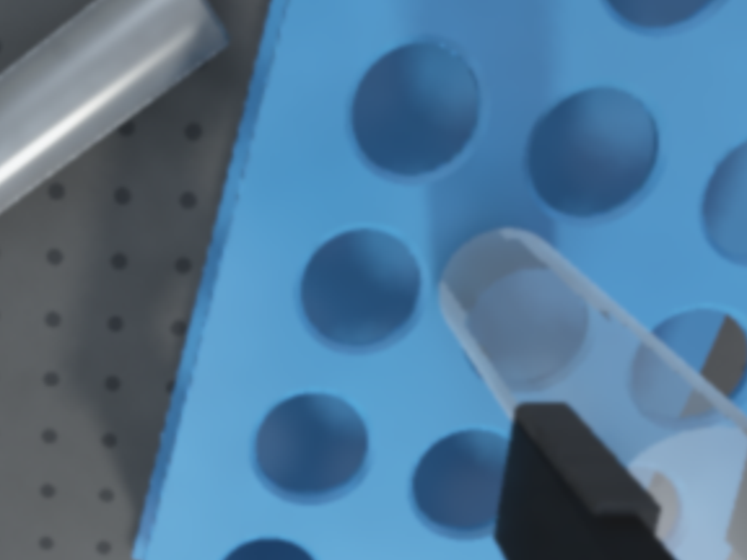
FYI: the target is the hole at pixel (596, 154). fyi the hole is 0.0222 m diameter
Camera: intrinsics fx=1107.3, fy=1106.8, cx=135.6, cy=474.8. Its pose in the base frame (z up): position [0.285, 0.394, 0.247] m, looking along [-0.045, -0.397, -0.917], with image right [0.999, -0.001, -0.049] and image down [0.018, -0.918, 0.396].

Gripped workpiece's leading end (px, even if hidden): (498, 286)
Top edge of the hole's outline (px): (606, 87)
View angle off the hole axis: 20°
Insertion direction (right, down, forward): [0.05, -0.40, 0.92]
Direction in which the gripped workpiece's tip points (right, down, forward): [0.05, -0.43, 0.90]
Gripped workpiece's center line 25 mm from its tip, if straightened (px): (537, 324)
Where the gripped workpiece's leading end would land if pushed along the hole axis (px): (495, 283)
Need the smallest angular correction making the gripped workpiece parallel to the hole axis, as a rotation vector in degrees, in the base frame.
[-2, 0, 0]
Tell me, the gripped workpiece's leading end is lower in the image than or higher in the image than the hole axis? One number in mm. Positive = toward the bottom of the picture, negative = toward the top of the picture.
22.9
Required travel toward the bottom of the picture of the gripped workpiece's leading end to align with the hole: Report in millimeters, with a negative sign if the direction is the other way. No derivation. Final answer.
-22.9
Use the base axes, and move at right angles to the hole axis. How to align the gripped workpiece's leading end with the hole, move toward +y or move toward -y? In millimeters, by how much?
22.9 mm +y
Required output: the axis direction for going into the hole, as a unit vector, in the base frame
[0.00, 0.00, -1.00]
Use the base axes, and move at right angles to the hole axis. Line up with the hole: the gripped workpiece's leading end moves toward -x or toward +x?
+x
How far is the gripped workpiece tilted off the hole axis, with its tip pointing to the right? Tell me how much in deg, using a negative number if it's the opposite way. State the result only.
0
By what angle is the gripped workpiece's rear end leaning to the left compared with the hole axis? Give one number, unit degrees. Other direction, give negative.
0
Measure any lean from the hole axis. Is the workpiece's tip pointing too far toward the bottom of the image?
No
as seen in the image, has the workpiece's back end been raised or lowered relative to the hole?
it's been lowered.
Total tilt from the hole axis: 2°
